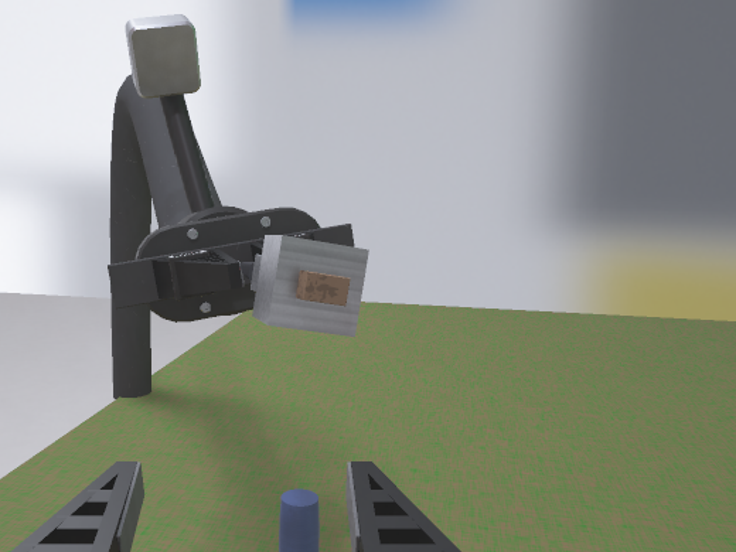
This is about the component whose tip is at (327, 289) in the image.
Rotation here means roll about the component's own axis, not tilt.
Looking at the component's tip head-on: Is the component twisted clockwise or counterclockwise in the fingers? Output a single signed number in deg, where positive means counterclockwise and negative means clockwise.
-19

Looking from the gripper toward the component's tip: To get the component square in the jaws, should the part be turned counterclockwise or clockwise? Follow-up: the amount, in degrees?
19° clockwise

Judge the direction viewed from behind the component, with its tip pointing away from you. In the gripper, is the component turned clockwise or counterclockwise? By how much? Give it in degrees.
19° counterclockwise
